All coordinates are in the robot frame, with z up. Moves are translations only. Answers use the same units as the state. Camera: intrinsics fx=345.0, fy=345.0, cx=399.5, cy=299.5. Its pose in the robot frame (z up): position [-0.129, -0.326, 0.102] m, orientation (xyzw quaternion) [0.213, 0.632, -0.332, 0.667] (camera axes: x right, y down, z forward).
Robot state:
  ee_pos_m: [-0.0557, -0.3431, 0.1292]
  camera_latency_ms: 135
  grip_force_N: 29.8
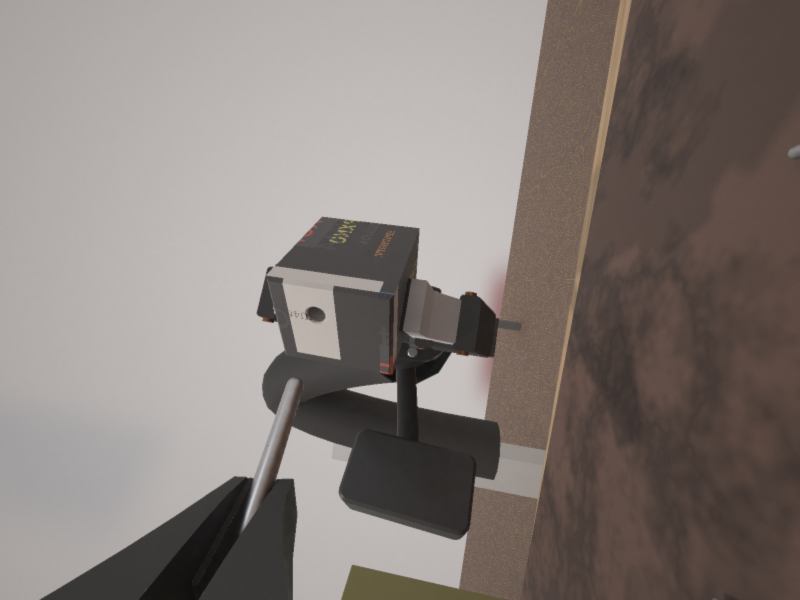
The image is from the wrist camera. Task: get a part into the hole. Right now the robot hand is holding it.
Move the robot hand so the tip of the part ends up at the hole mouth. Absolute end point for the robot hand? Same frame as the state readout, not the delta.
[-0.0570, -0.3630, 0.1315]

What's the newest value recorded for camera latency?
135 ms
